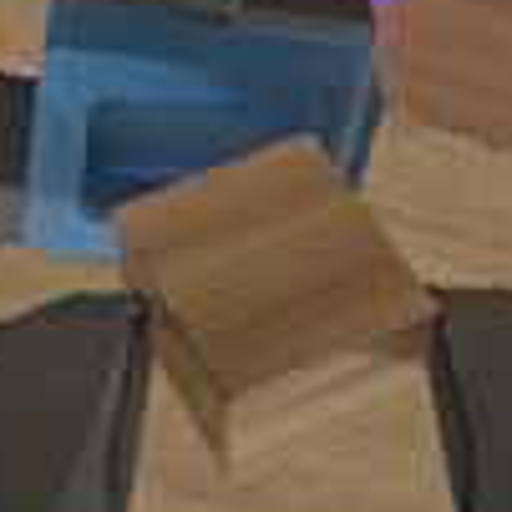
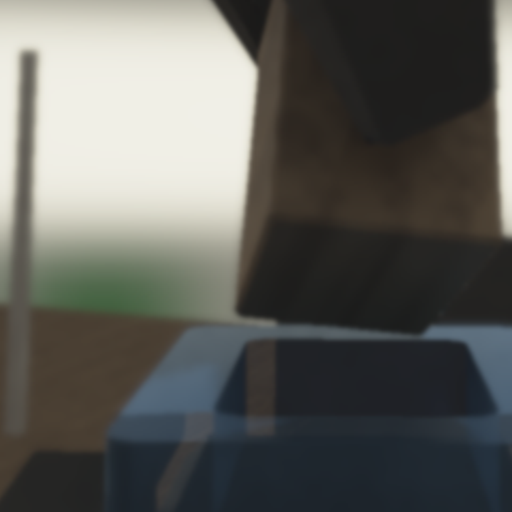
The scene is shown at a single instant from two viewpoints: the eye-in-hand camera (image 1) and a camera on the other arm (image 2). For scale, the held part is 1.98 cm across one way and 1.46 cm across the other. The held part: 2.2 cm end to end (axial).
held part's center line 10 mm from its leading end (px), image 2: (361, 150)
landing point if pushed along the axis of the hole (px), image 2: (356, 365)

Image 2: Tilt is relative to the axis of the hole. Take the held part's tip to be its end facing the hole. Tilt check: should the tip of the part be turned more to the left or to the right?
right

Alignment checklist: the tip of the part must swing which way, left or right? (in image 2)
right
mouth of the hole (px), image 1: (195, 174)
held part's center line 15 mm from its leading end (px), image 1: (291, 337)
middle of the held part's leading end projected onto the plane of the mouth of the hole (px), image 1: (214, 177)
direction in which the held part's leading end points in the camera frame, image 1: [-0.47, -0.58, 0.67]
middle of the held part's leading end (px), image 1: (213, 216)
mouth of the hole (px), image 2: (356, 371)
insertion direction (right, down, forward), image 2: [0.00, 1.00, -0.08]

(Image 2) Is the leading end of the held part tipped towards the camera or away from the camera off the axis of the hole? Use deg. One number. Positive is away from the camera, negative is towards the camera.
-28
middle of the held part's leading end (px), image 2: (356, 285)

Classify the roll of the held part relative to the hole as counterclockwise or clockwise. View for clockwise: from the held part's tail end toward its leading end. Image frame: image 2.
counterclockwise

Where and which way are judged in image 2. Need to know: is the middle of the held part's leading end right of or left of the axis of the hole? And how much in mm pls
0.0 mm
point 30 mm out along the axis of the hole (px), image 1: (187, 429)

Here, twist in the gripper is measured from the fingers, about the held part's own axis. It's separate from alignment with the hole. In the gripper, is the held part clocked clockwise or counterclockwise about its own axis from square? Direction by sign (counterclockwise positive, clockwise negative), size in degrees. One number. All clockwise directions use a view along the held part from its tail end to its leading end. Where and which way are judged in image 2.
-2
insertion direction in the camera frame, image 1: [-0.02, -0.55, 0.84]
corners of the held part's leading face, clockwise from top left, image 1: (110, 205), (310, 127), (305, 225), (121, 300)
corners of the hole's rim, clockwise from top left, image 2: (247, 338), (465, 339), (502, 417), (209, 415)

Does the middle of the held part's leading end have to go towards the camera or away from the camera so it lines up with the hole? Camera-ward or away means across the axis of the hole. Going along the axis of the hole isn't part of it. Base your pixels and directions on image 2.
towards
